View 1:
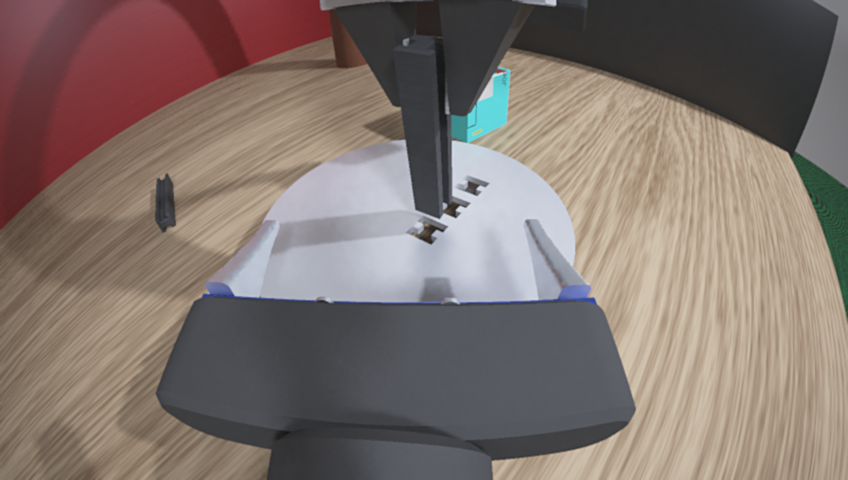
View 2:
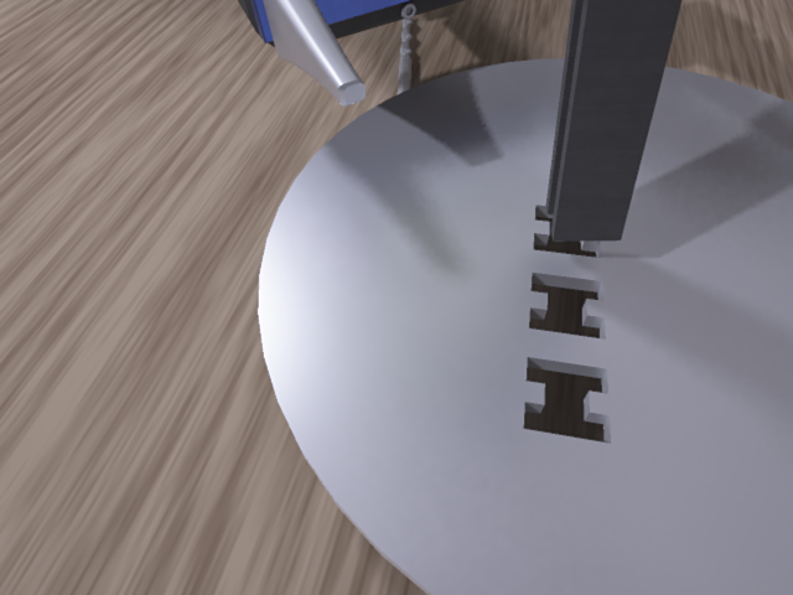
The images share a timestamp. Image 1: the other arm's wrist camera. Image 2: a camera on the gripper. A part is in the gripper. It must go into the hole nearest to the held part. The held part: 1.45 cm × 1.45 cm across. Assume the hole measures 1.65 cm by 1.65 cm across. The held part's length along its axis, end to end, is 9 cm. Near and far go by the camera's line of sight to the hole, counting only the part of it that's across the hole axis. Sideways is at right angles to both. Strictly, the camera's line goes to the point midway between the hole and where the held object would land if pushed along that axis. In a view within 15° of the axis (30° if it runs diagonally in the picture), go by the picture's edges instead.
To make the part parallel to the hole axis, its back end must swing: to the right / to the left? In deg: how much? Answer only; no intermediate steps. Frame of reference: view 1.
2 degrees right

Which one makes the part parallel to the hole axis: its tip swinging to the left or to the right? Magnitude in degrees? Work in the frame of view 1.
2 degrees left

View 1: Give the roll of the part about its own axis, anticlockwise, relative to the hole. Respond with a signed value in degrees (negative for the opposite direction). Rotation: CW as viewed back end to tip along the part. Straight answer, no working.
+6

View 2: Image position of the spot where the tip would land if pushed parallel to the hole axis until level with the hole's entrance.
[570, 253]

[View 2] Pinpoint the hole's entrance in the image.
[567, 230]

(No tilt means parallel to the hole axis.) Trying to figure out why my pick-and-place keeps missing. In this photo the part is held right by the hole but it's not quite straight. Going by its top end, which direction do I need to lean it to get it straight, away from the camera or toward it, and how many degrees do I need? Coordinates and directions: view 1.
Away from the camera, 11°

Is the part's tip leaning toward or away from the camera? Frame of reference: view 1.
It's leaning away from the camera.

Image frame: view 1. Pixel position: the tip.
[434, 205]

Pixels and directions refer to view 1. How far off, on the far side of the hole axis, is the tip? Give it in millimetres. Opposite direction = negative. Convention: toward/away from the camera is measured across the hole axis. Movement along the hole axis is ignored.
+7

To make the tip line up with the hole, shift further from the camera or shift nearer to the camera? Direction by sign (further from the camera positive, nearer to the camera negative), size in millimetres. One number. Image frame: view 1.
-7

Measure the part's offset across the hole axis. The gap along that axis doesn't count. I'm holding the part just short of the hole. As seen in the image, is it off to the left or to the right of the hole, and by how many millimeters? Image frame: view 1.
To the right, 4 mm

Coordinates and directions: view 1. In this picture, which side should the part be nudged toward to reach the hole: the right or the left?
It should be nudged toward the left.

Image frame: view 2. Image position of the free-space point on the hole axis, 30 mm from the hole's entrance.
[600, 130]

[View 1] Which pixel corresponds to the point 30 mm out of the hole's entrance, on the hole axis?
[424, 183]

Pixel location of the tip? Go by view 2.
[580, 224]

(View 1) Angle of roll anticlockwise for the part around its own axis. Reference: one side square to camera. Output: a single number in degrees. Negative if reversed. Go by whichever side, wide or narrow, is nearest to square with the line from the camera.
-31

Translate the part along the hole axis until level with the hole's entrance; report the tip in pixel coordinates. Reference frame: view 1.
[434, 220]

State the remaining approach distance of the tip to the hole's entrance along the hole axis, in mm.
10 mm

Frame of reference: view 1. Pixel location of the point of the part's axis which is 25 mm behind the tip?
[431, 171]

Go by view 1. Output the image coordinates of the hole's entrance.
[427, 229]

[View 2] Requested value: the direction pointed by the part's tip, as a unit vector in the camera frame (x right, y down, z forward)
[0.08, 0.74, 0.67]

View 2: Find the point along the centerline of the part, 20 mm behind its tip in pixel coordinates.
[595, 144]

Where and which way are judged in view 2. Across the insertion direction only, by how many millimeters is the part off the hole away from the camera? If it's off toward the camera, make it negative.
-8 mm

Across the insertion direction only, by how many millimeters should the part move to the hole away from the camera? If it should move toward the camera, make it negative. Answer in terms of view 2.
+8 mm
